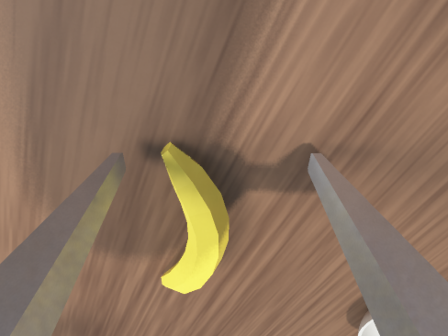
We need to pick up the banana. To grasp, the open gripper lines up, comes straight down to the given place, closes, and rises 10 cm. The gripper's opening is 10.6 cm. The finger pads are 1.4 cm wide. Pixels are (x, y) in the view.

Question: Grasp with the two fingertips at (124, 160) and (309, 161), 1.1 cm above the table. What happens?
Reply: It slips out of the fingers as they lift.
